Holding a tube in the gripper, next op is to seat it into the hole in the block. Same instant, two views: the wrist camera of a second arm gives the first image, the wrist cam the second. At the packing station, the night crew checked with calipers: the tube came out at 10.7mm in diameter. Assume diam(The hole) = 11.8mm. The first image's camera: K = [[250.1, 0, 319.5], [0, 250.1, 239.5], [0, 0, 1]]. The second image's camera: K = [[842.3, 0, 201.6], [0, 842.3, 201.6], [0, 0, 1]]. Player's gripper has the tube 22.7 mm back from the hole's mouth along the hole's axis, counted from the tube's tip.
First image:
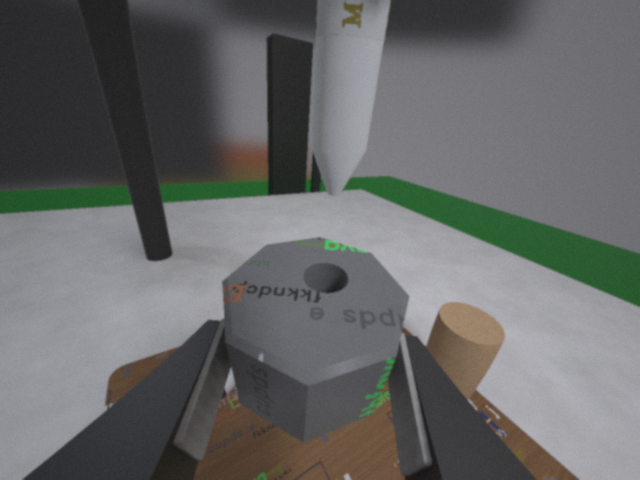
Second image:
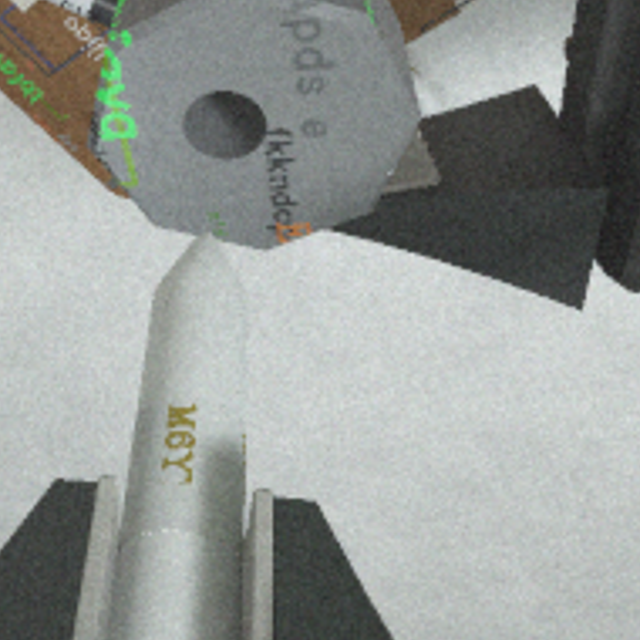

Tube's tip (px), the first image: (333, 193)
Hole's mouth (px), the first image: (325, 276)
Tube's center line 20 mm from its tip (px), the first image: (344, 85)
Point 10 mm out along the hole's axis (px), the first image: (329, 245)
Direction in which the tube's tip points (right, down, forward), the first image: [-0.07, 0.84, 0.54]
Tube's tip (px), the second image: (205, 241)
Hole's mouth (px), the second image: (224, 126)
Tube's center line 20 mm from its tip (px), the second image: (194, 378)
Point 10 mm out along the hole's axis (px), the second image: (221, 171)
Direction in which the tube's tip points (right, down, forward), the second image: [0.06, -0.66, 0.75]
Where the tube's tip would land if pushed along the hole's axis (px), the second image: (214, 128)
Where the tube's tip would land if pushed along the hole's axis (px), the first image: (325, 273)

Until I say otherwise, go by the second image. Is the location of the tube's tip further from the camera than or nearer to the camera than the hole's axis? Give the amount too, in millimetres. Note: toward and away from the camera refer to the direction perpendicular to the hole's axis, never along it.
Further, 0.4 mm

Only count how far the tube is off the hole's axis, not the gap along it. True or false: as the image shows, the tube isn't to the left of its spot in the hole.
False

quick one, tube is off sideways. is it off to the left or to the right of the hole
to the left
